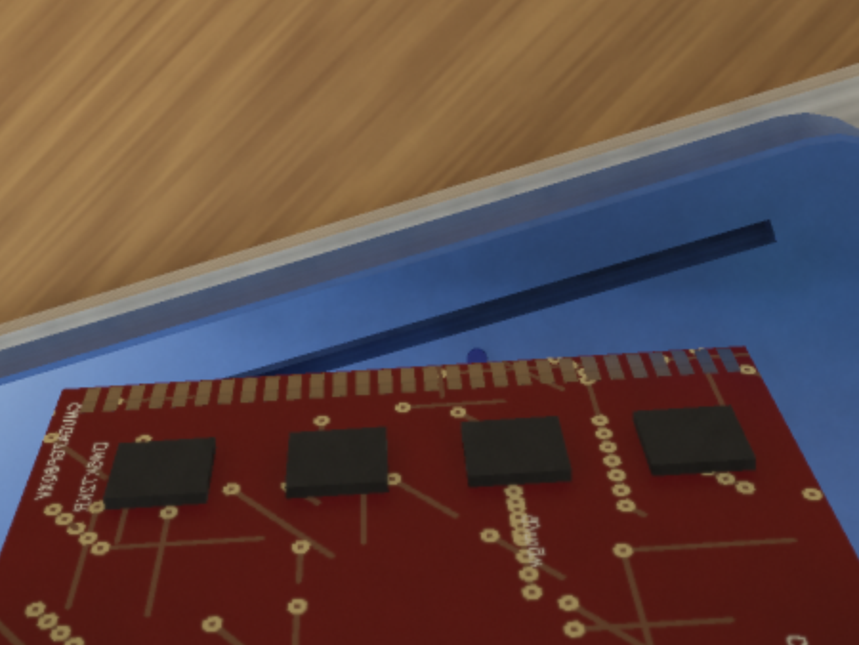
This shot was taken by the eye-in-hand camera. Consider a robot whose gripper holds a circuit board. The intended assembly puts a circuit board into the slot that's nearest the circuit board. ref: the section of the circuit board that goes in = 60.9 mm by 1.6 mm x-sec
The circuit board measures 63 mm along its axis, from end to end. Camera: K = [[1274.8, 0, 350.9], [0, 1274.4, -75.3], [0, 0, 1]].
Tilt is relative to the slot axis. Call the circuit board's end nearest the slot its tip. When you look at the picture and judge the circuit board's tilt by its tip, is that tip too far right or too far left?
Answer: The tip is too far left.

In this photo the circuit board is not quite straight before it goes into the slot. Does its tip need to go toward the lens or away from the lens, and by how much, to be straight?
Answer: Away from the lens, 12.1°

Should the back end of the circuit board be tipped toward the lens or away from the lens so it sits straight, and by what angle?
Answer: Toward the lens, 12.1°

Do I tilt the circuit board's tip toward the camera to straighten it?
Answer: No.

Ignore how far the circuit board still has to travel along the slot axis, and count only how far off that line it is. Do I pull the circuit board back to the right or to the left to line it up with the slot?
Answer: right

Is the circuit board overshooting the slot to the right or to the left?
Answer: left

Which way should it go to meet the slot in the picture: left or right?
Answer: Right

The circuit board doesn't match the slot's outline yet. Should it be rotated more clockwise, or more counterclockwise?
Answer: It should be rotated more counterclockwise.

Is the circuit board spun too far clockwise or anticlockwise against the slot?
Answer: clockwise

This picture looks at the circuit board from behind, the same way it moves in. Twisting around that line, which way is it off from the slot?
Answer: Clockwise.

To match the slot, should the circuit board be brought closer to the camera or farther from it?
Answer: Closer

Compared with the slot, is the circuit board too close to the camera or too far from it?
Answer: Too far

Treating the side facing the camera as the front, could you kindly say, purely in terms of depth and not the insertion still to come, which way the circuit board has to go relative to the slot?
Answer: Toward the front
